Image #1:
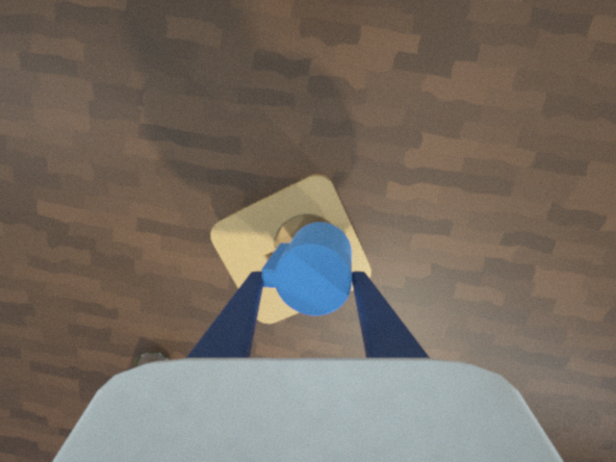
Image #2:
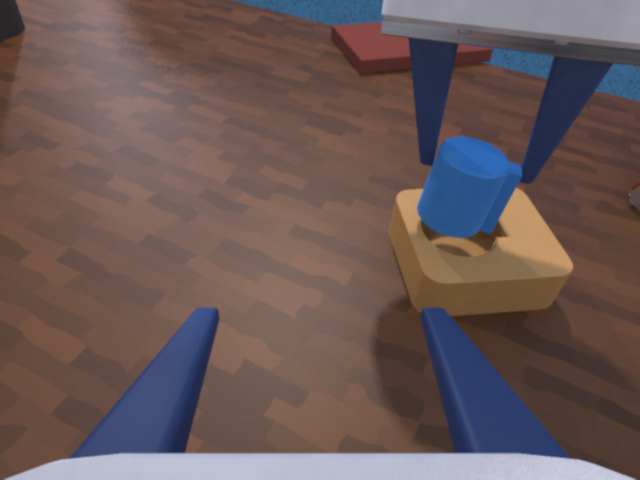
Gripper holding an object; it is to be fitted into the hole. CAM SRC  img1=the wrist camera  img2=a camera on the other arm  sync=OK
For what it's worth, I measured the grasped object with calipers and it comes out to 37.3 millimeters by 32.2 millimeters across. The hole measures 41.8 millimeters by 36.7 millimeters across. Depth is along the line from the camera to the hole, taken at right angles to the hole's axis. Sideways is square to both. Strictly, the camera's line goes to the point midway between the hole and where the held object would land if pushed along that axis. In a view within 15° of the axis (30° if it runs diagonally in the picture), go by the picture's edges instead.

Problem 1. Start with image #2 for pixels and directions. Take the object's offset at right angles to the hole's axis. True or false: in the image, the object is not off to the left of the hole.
False
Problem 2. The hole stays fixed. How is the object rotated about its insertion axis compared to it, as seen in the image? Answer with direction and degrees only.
clockwise 26 degrees
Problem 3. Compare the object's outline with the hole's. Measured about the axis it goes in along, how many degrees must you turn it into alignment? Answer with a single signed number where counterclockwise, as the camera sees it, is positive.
+26 degrees
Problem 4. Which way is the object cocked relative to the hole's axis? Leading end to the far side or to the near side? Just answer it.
near side
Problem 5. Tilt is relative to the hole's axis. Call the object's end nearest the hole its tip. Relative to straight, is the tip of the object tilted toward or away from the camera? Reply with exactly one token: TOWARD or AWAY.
TOWARD
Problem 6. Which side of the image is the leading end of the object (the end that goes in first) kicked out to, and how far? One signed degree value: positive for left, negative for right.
5°
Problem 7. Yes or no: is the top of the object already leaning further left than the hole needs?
no
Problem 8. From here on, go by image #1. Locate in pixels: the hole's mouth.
(308, 248)
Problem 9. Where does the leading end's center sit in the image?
(320, 251)
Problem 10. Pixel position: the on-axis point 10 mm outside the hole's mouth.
(307, 253)
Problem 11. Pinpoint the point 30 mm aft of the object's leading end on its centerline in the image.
(313, 275)
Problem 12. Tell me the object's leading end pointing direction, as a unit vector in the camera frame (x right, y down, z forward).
[0.14, -0.28, 0.95]
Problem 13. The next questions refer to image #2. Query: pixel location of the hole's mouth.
(459, 229)
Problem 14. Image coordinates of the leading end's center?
(448, 217)
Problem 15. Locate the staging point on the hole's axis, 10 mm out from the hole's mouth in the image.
(464, 214)
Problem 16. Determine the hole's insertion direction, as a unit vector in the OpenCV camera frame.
[-0.05, 0.71, 0.70]
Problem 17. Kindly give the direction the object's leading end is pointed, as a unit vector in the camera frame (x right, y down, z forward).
[-0.15, 0.72, 0.68]
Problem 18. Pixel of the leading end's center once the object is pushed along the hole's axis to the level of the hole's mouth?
(445, 225)
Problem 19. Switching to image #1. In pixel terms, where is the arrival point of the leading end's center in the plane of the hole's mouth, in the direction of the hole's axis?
(321, 247)
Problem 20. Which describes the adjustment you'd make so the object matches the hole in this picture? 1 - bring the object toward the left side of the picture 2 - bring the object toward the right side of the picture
1
